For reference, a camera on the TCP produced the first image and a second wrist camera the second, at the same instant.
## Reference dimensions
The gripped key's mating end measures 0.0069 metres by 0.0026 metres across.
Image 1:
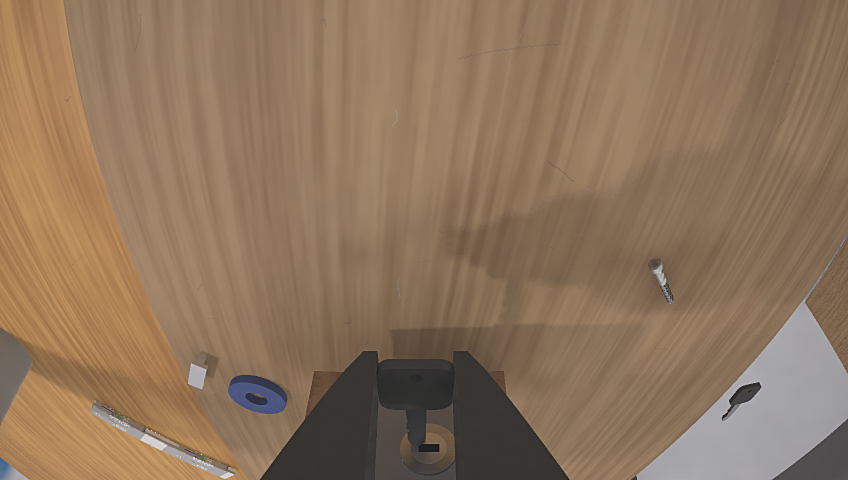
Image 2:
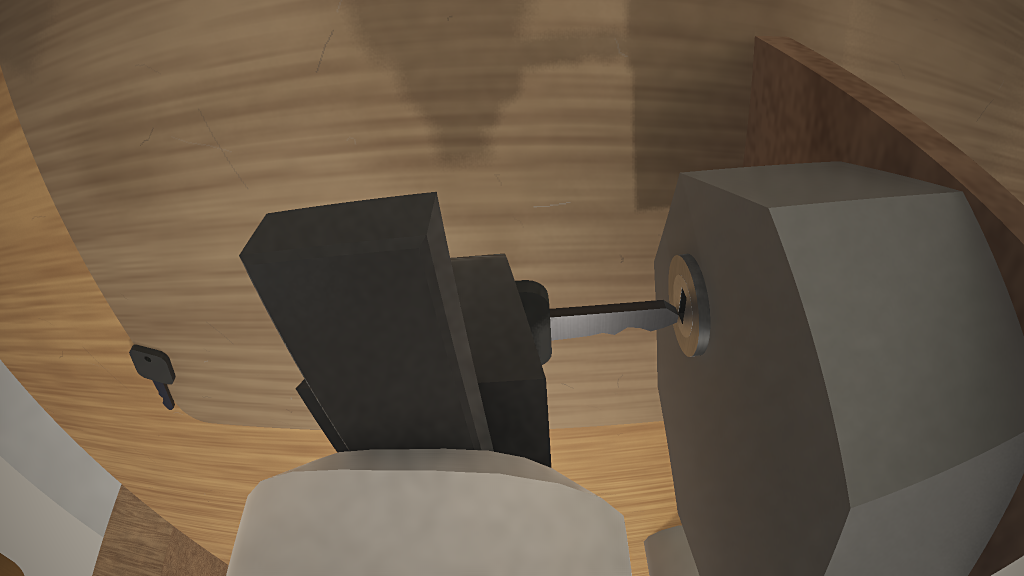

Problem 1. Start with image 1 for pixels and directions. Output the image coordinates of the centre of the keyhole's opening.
(428, 448)
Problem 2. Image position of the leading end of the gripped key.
(416, 442)
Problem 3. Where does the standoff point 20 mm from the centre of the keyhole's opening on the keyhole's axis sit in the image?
(427, 423)
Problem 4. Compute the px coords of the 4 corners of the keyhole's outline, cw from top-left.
(418, 444), (439, 443), (439, 452), (418, 452)
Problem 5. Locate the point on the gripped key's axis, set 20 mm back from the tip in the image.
(415, 415)
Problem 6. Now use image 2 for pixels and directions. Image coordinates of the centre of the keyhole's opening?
(682, 306)
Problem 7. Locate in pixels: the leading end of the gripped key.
(676, 314)
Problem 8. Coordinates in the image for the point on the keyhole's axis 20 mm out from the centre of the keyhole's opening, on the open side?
(585, 319)
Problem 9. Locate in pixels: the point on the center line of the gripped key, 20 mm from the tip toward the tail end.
(583, 322)
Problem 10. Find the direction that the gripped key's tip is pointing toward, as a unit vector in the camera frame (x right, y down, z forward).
[1.00, -0.08, -0.06]
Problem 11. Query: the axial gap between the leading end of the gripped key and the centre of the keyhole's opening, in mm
0 mm
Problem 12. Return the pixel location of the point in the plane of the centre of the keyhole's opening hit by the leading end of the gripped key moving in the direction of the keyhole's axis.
(677, 314)
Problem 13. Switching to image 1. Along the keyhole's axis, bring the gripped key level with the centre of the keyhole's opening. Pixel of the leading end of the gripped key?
(416, 442)
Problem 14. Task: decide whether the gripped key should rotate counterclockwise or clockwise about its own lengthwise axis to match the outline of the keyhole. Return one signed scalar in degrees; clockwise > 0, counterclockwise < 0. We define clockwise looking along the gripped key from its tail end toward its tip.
+1
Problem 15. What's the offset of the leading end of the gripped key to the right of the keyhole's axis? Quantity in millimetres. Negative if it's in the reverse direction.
-4
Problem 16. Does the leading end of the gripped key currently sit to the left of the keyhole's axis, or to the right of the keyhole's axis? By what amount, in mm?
left, 4 mm
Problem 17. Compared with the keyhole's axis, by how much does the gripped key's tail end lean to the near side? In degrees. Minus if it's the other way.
-2
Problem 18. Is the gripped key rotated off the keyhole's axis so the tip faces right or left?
left
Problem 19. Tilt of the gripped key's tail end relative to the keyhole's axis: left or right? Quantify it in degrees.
right, 3°
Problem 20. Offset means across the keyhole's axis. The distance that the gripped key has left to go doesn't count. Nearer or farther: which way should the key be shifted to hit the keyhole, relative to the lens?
Nearer
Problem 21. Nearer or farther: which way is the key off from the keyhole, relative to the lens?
Farther
